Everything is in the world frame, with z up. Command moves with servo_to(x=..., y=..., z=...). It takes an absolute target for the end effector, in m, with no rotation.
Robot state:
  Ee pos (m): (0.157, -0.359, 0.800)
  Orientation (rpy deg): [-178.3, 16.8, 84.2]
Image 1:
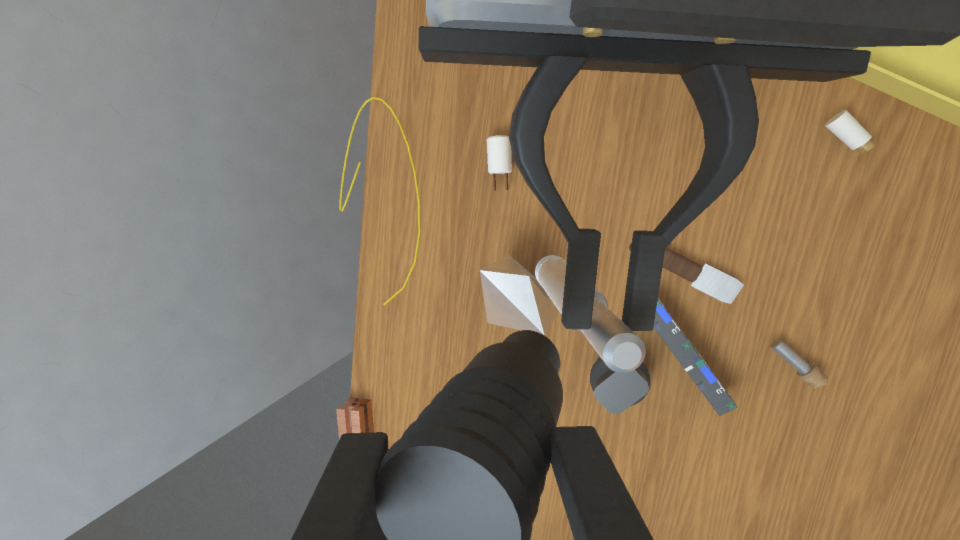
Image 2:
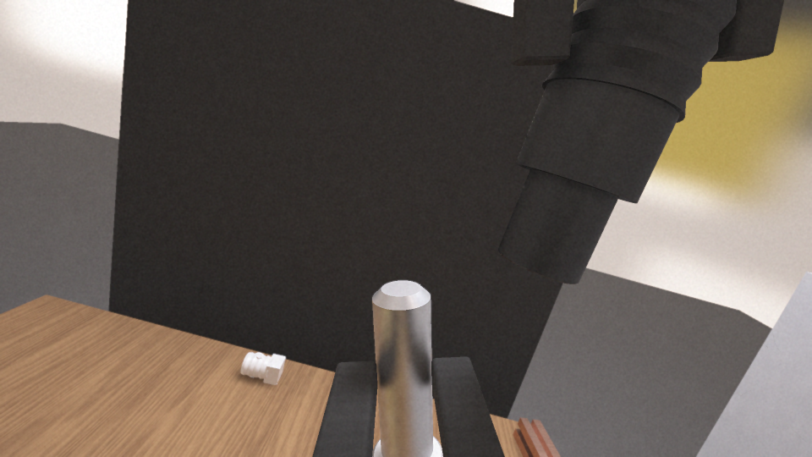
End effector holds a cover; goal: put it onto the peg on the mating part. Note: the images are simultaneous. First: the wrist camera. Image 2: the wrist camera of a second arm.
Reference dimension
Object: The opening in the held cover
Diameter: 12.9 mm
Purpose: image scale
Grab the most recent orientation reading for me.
[-178.3, 16.8, 84.2]
